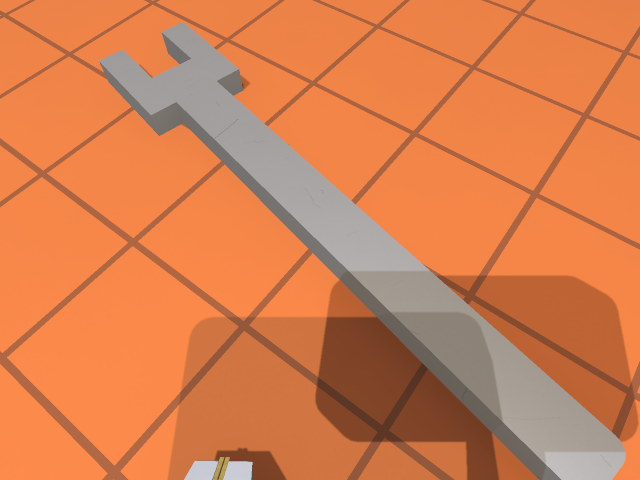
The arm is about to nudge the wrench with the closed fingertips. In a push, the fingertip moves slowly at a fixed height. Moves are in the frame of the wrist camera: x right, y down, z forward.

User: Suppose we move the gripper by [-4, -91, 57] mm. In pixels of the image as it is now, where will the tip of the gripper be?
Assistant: [250, 111]

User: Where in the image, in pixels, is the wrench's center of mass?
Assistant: [290, 188]

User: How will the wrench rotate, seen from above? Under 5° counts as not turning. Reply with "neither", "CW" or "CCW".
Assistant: CW

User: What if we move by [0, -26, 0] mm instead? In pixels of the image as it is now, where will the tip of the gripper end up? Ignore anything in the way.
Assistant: [226, 352]

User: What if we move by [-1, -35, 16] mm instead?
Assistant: [233, 295]
